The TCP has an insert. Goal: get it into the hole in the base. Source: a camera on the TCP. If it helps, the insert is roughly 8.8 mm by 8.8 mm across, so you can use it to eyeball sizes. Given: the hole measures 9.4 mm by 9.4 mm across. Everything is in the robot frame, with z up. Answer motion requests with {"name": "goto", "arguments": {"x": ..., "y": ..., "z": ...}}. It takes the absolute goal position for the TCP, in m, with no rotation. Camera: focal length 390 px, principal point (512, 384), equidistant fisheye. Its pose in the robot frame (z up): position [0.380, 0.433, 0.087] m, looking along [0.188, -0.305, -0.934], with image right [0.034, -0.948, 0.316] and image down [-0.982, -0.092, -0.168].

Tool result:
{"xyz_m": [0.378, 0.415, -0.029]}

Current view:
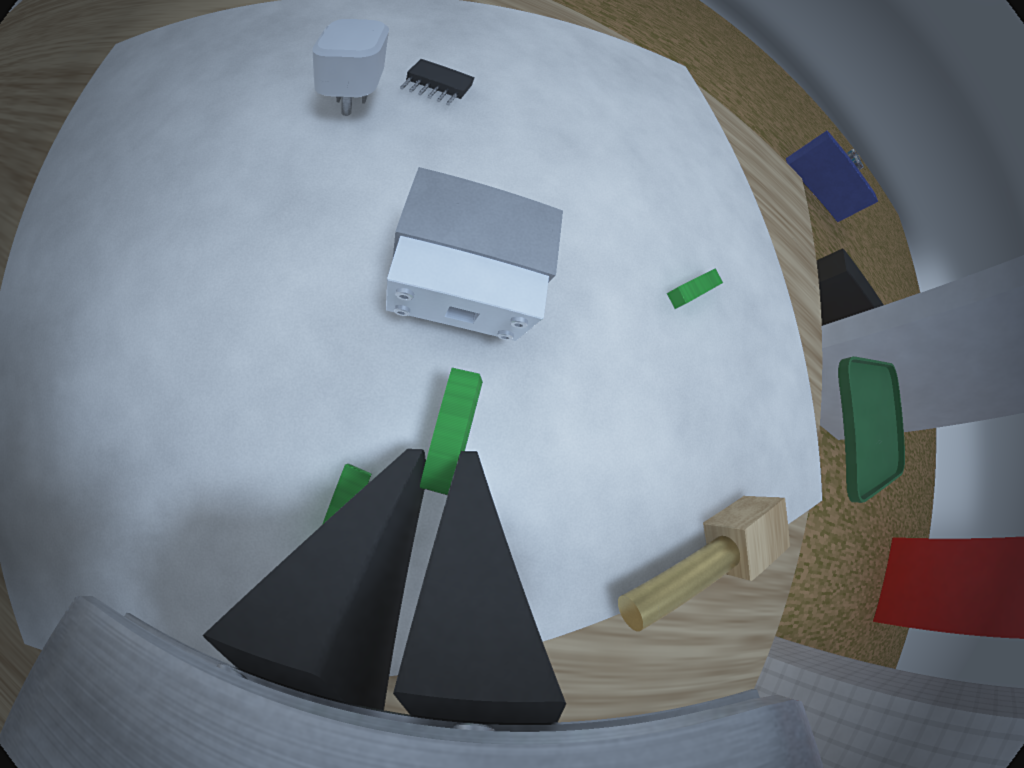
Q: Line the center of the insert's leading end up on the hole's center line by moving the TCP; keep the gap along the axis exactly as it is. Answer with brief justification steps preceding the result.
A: Now at [0.378, 0.415, -0.029]
Move by [0.001, 0.006, 0.003]
x: 0.378 + 0.001 = 0.379
y: 0.415 + 0.006 = 0.421
z: -0.029 + 0.003 = -0.026
=> {"name": "goto", "arguments": {"x": 0.379, "y": 0.421, "z": -0.026}}
